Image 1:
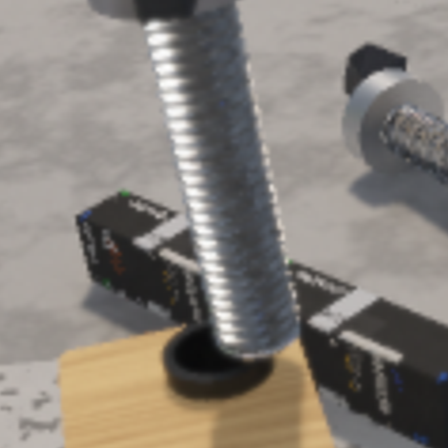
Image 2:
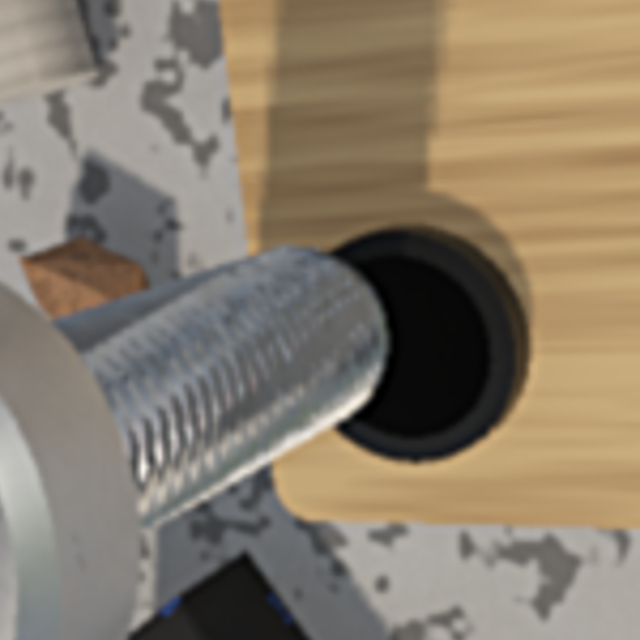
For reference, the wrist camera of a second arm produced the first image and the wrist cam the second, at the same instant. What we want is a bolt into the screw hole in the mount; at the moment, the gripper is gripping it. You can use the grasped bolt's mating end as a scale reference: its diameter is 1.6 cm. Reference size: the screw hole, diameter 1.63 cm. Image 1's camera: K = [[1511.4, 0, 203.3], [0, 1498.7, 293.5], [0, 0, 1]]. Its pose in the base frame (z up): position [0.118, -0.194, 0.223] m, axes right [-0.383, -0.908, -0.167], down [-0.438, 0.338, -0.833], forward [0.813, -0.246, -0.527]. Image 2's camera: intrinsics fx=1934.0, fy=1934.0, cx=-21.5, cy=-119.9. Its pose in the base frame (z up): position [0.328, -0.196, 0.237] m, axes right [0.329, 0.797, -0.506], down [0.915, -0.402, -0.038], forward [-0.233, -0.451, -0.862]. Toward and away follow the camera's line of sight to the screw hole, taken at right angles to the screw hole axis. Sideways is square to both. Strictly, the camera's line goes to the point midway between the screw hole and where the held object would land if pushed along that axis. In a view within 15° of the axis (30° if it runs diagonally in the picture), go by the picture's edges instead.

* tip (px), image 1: (258,335)
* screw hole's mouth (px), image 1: (216,348)
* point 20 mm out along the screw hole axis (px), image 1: (197,256)
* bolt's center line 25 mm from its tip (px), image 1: (234,219)
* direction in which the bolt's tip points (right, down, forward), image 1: [0.19, 0.82, 0.54]
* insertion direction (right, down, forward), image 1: [0.17, 0.83, 0.53]
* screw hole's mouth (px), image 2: (401,346)
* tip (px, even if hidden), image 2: (305,332)
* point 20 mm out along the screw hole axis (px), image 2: (321,388)
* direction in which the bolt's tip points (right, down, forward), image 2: [0.48, 0.05, 0.87]
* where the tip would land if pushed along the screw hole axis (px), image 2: (313,328)
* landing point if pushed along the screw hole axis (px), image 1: (260,344)
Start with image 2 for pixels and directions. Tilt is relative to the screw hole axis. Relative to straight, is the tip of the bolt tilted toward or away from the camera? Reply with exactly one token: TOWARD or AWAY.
AWAY
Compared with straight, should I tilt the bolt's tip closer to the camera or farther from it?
Closer to the camera.
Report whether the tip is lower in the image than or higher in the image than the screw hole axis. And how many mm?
5 mm higher
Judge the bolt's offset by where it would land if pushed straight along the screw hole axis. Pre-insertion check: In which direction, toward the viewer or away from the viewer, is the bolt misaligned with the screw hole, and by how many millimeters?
Away from the viewer, 7 mm
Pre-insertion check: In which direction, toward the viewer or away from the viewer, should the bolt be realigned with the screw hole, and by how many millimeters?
Toward the viewer, 7 mm
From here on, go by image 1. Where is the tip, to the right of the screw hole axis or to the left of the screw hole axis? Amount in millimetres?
8 mm right
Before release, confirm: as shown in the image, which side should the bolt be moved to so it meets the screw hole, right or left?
Left
